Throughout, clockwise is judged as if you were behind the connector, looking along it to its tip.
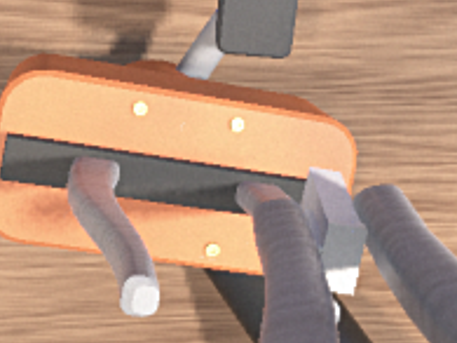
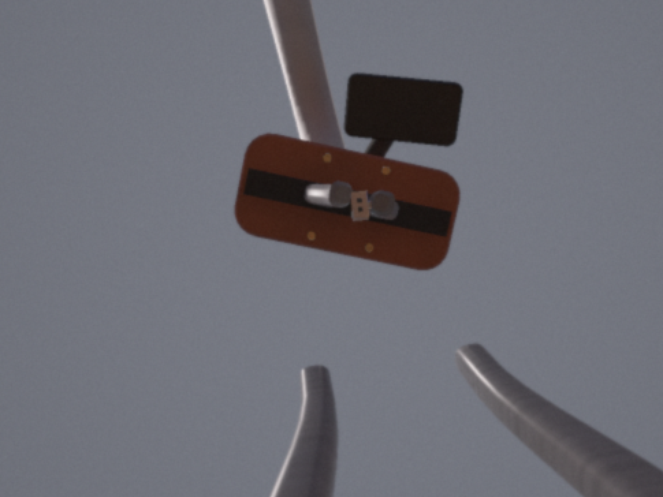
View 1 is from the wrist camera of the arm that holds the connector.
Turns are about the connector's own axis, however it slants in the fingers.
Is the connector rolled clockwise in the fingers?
Yes
